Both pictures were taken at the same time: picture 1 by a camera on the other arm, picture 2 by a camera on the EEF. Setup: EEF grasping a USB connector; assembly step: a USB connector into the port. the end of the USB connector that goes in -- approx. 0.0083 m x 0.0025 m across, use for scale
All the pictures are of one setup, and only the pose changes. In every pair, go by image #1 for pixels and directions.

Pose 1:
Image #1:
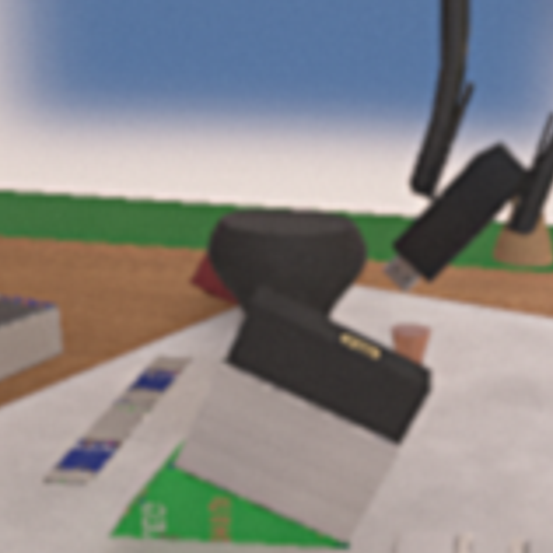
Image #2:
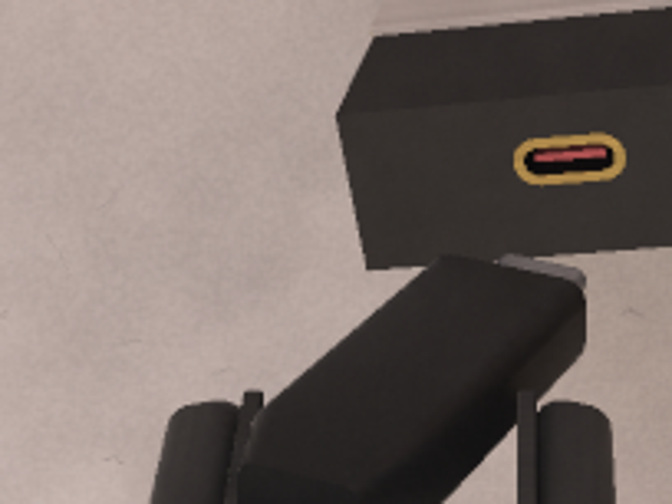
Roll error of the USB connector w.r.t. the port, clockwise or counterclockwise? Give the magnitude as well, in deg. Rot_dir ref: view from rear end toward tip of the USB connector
clockwise, 10°
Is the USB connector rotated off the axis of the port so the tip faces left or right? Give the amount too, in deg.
left, 15°
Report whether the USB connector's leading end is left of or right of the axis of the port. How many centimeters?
0.0 cm
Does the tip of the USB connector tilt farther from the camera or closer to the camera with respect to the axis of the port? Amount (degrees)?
farther, 6°
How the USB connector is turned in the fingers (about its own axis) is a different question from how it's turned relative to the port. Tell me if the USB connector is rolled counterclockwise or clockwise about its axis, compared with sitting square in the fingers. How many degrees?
clockwise, 2°
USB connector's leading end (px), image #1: (393, 281)
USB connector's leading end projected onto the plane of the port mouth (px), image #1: (361, 344)
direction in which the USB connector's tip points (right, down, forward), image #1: [-0.66, 0.62, 0.43]

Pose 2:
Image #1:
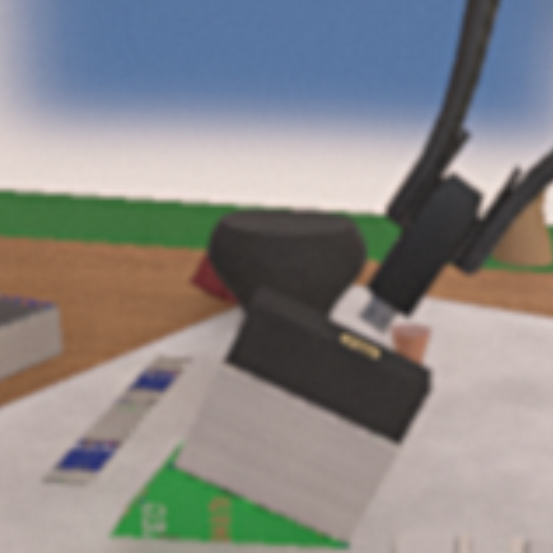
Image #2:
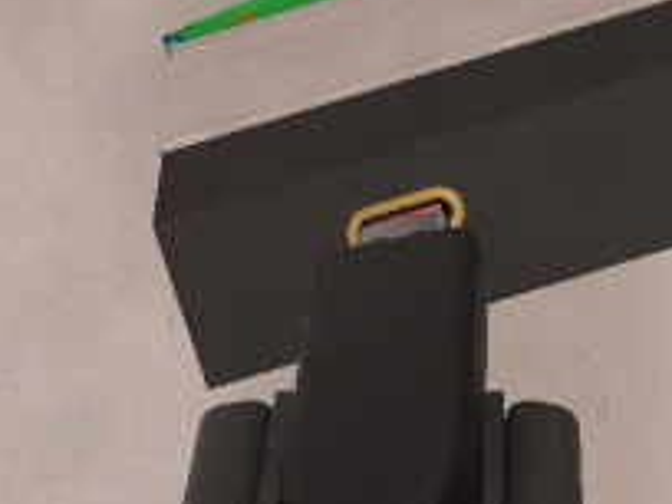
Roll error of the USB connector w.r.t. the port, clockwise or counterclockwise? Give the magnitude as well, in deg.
clockwise, 2°
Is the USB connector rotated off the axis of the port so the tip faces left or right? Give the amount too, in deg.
left, 7°
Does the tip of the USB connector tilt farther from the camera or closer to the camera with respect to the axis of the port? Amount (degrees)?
closer, 8°
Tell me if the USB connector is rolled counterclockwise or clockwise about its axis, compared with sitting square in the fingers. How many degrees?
counterclockwise, 13°
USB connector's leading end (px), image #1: (371, 325)
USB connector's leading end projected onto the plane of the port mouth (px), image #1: (359, 347)
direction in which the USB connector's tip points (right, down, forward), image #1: [-0.57, 0.79, 0.22]

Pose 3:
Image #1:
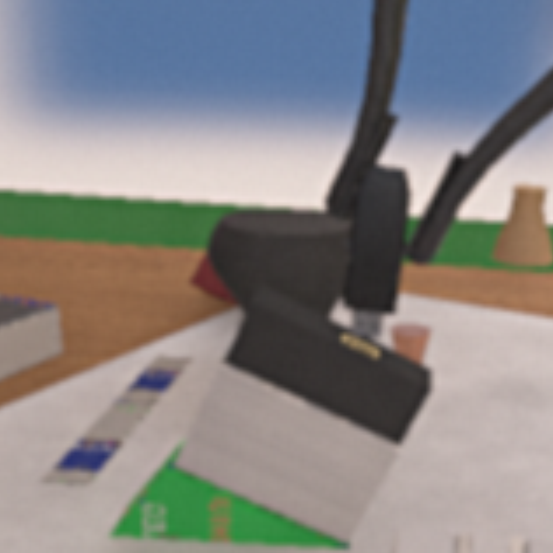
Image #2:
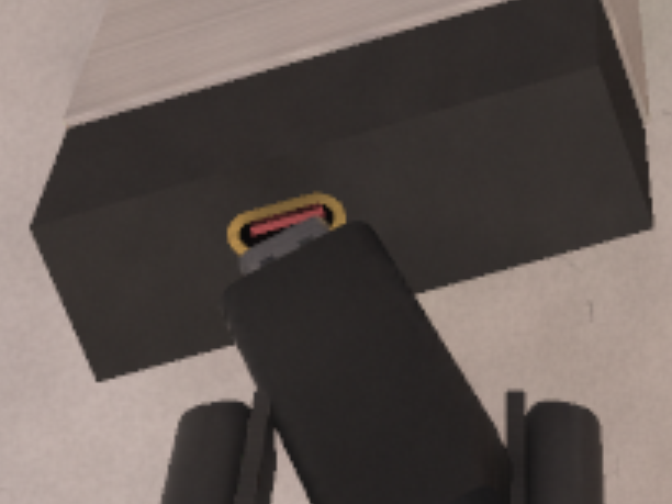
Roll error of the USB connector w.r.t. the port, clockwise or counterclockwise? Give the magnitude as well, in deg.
counterclockwise, 3°
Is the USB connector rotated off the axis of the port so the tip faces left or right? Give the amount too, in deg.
right, 20°
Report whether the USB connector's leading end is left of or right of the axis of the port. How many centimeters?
0.0 cm
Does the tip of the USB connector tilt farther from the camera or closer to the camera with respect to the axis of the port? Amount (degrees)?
closer, 4°
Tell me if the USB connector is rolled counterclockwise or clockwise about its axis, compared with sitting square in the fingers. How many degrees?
counterclockwise, 20°
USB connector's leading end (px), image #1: (365, 336)
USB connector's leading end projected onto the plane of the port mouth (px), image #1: (360, 345)
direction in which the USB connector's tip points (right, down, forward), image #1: [-0.13, 0.94, 0.31]
